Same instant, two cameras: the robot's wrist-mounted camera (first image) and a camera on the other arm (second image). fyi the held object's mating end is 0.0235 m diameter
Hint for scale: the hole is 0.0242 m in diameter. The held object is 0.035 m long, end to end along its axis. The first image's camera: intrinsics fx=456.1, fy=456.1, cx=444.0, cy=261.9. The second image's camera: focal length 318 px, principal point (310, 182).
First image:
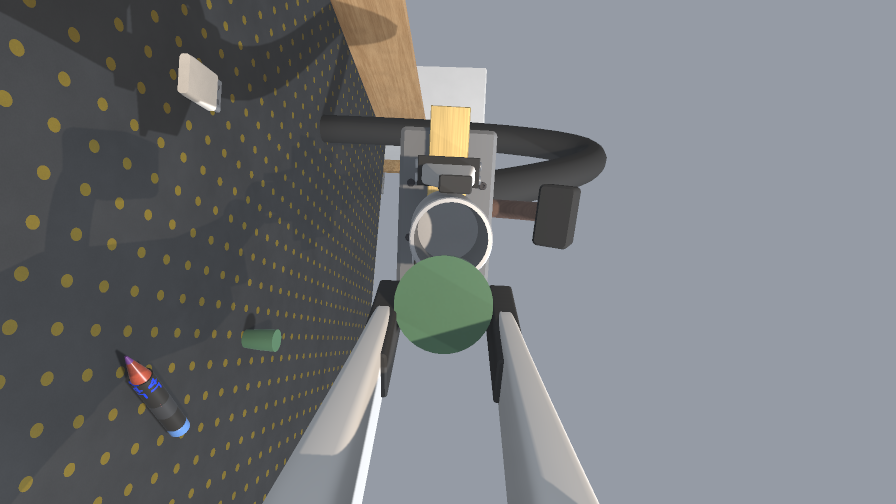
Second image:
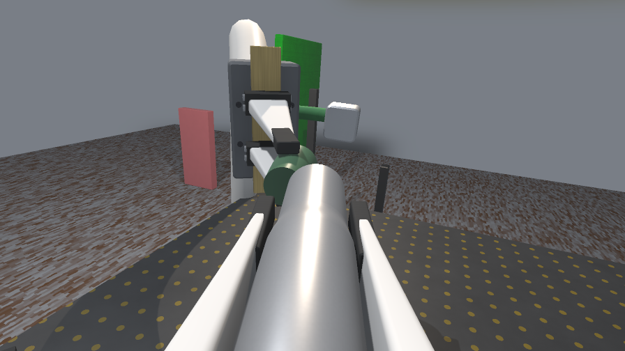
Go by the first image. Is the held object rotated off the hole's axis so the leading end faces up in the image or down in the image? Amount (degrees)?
5° down
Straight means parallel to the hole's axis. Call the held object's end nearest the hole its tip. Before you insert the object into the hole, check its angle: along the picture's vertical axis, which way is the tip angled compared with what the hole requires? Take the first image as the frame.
Down
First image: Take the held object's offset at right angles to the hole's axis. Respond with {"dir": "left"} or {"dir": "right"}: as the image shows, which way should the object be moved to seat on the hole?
{"dir": "right"}
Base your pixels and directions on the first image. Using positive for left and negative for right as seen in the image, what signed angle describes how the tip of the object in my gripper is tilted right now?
-4°
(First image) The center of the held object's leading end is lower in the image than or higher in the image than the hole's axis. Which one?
Lower
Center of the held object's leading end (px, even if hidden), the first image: (448, 287)
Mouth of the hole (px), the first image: (451, 239)
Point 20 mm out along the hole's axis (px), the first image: (453, 247)
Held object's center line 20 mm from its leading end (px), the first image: (445, 296)
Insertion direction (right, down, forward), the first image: [-0.02, -0.16, 0.99]
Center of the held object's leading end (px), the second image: (283, 187)
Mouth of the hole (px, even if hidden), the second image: (315, 190)
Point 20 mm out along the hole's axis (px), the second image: (317, 173)
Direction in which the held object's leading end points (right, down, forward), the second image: [-0.14, 0.35, -0.93]
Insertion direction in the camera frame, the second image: [-0.06, 0.42, -0.90]
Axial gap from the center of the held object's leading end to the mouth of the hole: 1.2 mm
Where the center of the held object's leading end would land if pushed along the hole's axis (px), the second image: (283, 188)
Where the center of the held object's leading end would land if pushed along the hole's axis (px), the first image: (448, 287)
